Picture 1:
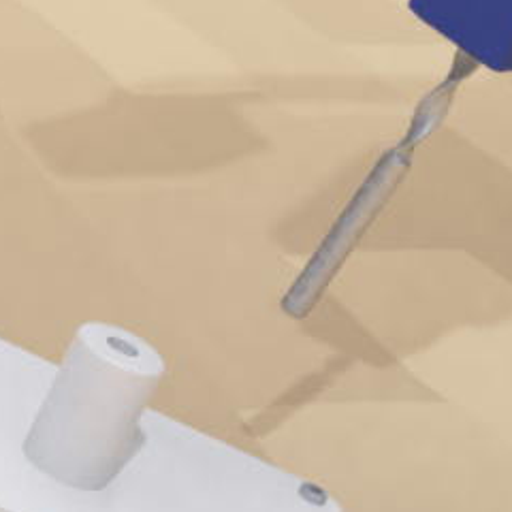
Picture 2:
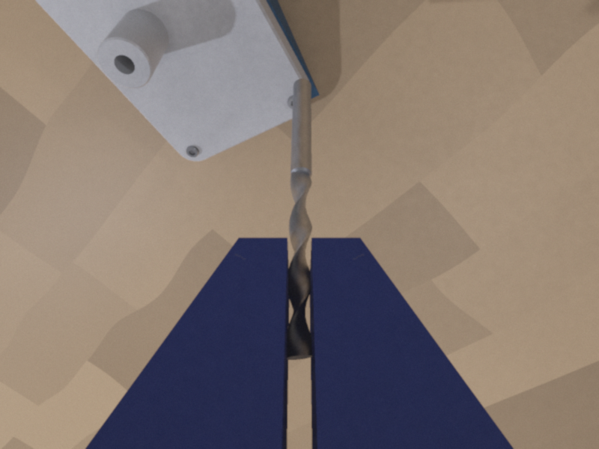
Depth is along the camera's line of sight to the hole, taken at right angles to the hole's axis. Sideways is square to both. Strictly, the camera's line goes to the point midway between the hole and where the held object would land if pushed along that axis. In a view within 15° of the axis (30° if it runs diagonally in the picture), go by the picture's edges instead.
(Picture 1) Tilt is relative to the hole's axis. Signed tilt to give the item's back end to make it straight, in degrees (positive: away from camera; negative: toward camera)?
+4°
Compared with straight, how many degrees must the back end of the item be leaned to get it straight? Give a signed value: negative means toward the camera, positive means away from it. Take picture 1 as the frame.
+4°
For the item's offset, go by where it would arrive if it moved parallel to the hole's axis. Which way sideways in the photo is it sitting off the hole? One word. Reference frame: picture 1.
right
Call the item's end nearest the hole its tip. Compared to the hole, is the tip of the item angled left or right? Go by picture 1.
Left.
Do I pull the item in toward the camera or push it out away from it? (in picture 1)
Pull it in toward the camera, 38.4 mm.
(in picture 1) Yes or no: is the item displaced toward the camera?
No
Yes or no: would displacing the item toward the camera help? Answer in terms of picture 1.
Yes
